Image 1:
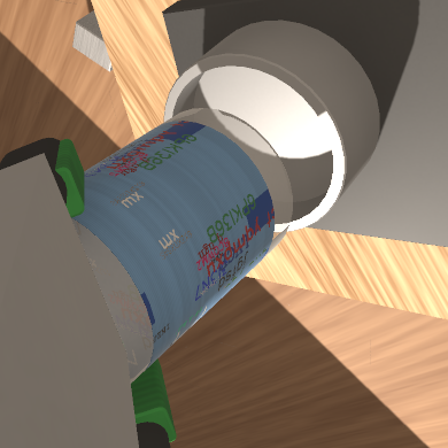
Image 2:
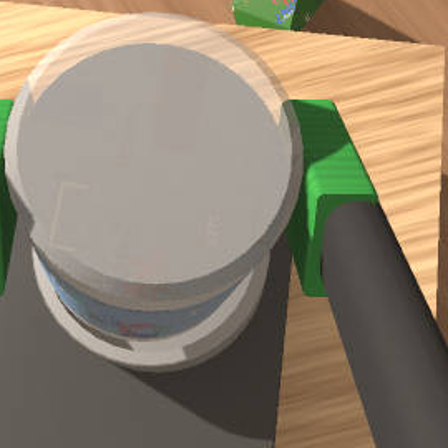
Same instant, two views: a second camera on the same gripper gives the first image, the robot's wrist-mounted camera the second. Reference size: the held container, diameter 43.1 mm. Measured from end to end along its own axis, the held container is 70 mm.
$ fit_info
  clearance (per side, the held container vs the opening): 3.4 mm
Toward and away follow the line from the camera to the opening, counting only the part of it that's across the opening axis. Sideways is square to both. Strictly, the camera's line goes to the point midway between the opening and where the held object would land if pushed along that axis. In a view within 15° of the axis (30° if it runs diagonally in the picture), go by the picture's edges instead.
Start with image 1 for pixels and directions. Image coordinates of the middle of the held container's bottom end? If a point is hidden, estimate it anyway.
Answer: (220, 184)

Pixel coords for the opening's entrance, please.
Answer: (245, 150)

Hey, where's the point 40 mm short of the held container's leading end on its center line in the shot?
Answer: (122, 259)

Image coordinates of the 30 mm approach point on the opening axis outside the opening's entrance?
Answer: (186, 210)

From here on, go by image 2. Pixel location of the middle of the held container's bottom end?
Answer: (142, 238)

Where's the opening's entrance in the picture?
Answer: (149, 240)

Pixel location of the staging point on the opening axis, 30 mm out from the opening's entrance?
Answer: (136, 212)

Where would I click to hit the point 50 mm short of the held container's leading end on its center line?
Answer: (149, 179)

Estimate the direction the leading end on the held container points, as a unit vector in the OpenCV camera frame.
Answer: [0.00, 0.38, 0.93]

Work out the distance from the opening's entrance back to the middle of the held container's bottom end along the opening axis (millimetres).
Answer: 18 mm

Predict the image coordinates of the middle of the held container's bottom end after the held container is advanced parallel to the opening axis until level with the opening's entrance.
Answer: (149, 252)

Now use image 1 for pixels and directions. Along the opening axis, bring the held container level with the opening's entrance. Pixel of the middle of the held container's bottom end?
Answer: (254, 150)

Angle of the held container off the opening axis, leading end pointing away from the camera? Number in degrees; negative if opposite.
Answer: 4

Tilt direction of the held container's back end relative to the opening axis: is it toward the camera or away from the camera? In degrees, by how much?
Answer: toward, 4 degrees

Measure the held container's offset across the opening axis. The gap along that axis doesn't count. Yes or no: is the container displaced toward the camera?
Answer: Yes

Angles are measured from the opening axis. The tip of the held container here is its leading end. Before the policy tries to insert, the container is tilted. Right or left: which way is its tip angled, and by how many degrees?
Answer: Right, 5 degrees

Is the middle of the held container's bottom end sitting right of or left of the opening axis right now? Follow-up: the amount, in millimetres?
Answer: right, 2 mm

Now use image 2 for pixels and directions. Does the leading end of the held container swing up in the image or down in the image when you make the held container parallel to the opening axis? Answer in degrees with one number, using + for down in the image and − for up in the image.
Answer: 0
